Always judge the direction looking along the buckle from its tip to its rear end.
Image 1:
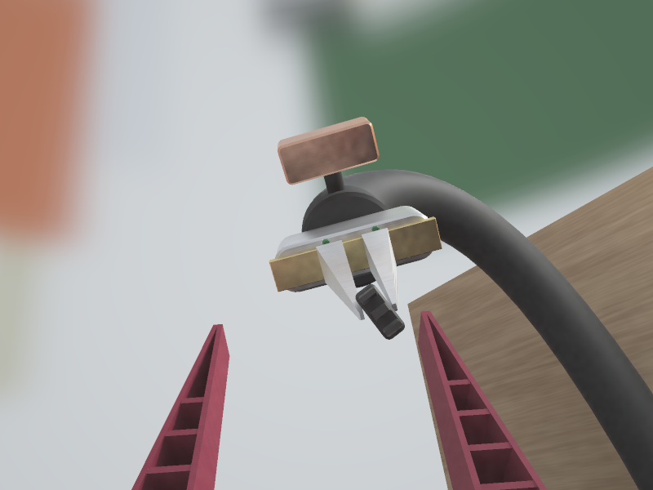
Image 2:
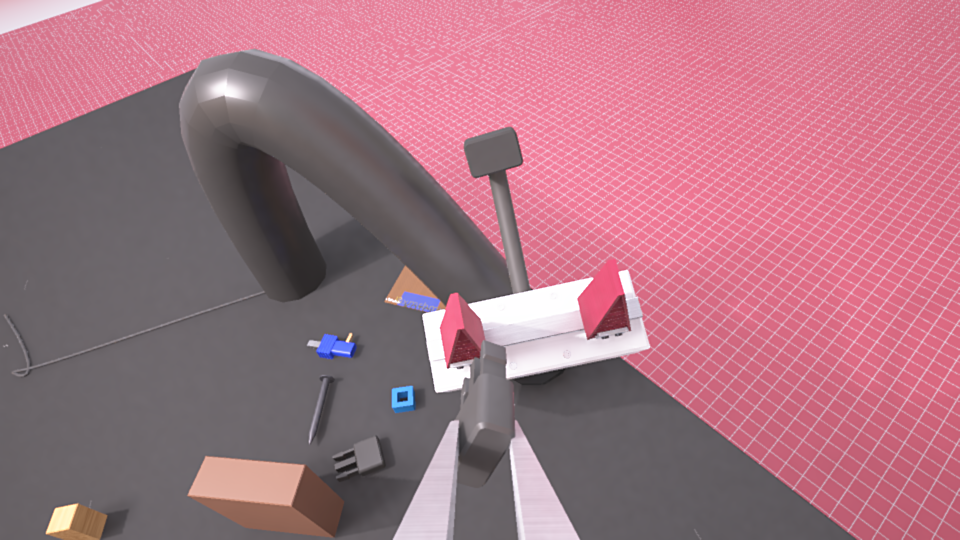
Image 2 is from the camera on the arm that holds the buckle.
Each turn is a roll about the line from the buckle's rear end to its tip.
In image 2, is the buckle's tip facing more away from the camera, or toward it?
away
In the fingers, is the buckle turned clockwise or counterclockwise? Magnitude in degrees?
22.6° counterclockwise
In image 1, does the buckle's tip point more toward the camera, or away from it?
toward
